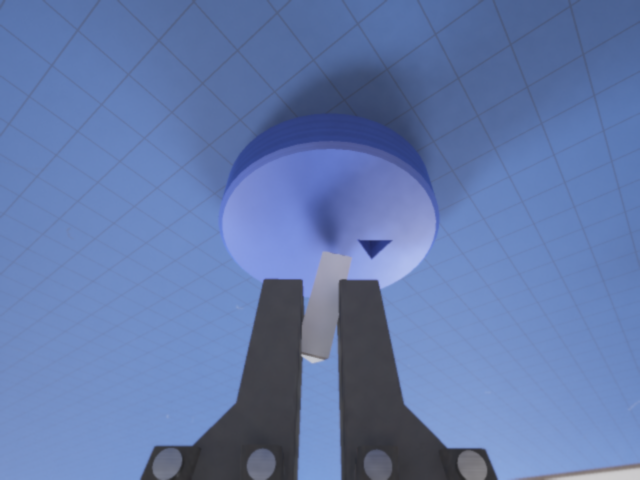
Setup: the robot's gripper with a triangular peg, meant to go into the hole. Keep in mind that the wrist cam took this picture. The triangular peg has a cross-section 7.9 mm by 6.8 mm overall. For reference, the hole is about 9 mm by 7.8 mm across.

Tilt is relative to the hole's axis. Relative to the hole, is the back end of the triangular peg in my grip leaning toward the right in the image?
No
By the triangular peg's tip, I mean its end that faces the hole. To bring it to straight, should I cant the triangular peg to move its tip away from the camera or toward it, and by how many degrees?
Tip away from the camera, 9°
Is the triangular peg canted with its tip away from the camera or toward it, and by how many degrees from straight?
Tip toward the camera, 9°
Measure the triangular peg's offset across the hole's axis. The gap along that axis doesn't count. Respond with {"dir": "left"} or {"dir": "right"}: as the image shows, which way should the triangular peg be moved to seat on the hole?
{"dir": "right"}
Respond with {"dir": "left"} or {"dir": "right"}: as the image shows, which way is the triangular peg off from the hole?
{"dir": "left"}
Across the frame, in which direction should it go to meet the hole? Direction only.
right
